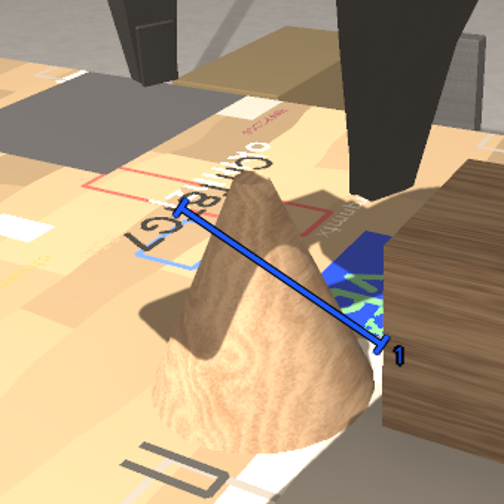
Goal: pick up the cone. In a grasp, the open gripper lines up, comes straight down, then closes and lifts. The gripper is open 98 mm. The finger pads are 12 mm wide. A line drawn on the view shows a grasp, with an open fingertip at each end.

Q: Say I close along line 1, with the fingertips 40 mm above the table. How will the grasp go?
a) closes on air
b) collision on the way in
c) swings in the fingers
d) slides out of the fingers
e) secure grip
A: e
